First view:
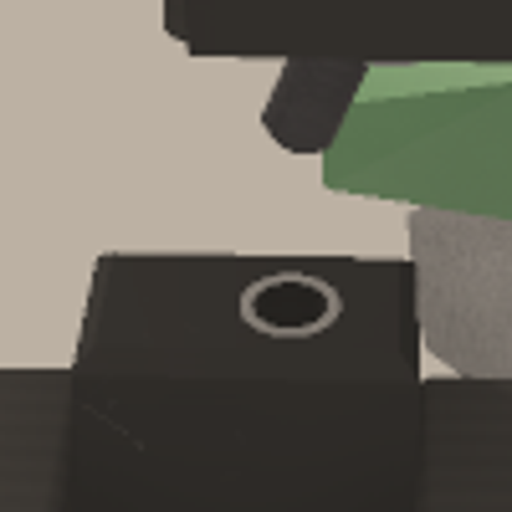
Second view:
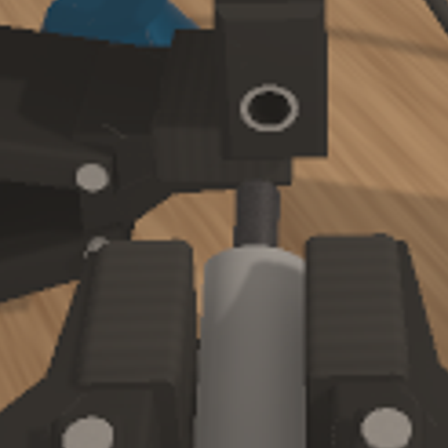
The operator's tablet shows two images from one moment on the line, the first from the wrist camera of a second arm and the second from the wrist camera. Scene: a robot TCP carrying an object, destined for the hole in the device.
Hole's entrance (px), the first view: (290, 305)
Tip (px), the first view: (293, 137)
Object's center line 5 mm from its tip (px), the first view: (319, 82)
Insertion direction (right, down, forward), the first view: [-0.02, 0.91, 0.42]
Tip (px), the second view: (257, 186)
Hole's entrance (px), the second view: (269, 108)
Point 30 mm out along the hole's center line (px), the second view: (265, 267)
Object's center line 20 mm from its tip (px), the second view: (253, 343)
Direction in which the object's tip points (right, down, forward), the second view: [-0.02, -0.76, 0.65]
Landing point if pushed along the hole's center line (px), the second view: (260, 110)
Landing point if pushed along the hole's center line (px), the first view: (291, 314)
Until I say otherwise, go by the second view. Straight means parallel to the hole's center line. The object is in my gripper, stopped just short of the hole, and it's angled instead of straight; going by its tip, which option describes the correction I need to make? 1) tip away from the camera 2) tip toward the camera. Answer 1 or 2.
1
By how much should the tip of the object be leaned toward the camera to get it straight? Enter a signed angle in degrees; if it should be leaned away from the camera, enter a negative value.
-21°
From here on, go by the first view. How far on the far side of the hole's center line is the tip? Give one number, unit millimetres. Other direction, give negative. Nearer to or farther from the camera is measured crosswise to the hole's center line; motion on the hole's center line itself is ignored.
-1.2
